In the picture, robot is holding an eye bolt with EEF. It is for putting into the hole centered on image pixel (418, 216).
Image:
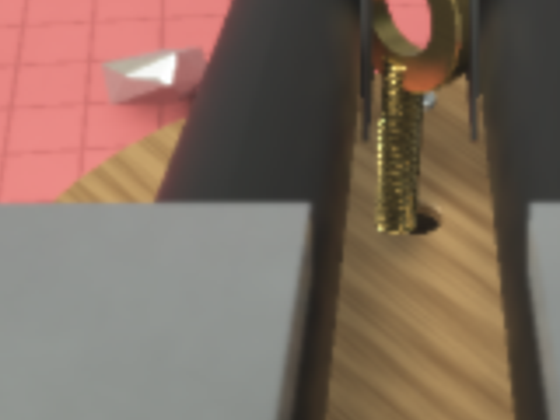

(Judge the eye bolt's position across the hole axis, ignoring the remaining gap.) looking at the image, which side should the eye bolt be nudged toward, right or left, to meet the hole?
right
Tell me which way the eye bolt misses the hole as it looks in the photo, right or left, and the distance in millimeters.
Left, 2.7 millimeters
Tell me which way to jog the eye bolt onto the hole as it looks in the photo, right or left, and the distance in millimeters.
Right, 2.7 millimeters
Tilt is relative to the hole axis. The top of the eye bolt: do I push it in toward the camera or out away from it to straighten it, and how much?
In toward the camera, 7 degrees
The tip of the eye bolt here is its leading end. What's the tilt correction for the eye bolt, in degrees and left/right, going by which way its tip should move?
2° right
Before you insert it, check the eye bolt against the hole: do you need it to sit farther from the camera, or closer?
Farther
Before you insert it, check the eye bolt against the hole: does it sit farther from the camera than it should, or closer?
Closer
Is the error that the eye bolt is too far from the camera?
No
